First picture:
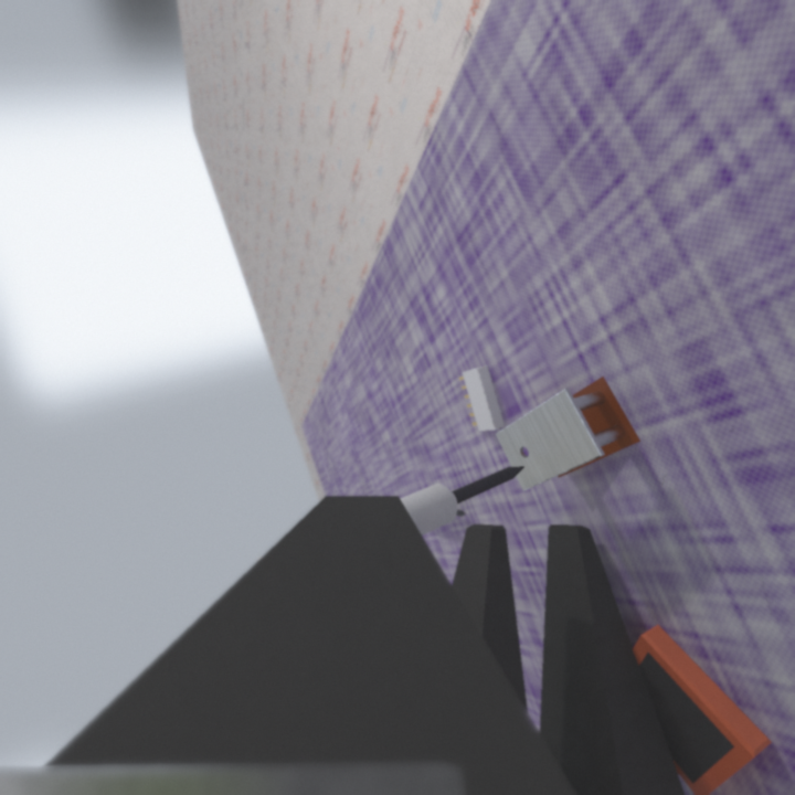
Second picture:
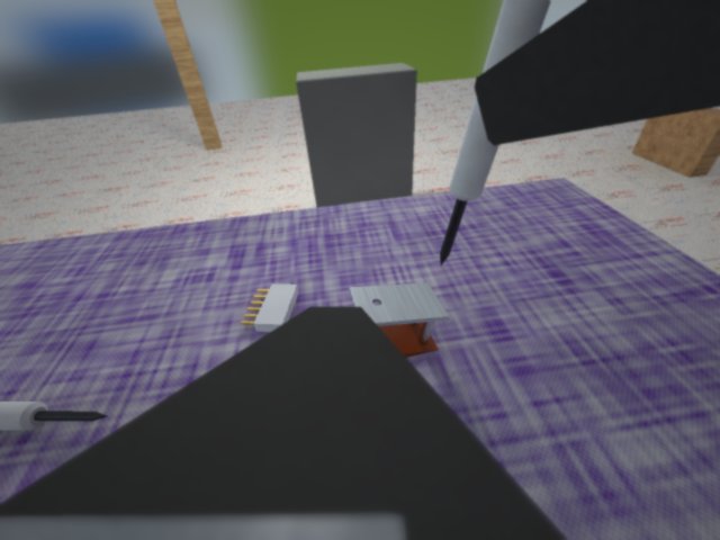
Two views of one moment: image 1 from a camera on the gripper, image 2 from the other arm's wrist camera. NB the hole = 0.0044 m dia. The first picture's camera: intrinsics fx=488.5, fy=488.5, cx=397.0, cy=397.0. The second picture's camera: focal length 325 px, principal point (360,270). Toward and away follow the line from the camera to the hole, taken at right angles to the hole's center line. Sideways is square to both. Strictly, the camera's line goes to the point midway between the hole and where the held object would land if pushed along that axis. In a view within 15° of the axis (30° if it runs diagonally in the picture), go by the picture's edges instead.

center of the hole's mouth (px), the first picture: (524,452)
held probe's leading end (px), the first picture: (523,466)
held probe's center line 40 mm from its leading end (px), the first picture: (422,511)
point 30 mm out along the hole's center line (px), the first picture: (465,473)
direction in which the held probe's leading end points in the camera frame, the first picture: [0.82, -0.23, 0.52]
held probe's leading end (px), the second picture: (440,265)
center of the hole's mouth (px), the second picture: (377,302)
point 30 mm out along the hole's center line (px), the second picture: (388,245)
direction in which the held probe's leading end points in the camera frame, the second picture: [-0.10, 0.78, 0.62]
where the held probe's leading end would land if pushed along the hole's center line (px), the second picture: (426,308)
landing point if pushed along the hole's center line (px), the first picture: (572,448)

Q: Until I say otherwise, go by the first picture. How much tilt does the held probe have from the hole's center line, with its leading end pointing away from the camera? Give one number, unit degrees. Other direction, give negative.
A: -1

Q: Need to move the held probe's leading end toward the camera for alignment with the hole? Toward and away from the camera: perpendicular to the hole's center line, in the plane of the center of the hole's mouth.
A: no

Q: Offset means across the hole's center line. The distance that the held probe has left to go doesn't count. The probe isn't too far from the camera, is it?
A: No, it isn't.

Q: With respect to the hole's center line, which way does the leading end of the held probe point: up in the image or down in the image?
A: up

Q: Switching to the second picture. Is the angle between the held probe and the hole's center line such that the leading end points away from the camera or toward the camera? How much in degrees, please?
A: away, 3°

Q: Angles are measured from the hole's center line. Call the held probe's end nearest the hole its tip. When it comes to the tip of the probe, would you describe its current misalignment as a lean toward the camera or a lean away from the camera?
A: Away

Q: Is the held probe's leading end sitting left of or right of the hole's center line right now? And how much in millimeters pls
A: right, 22 mm

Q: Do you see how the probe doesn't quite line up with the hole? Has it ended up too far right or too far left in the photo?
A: It's ended up too far right.
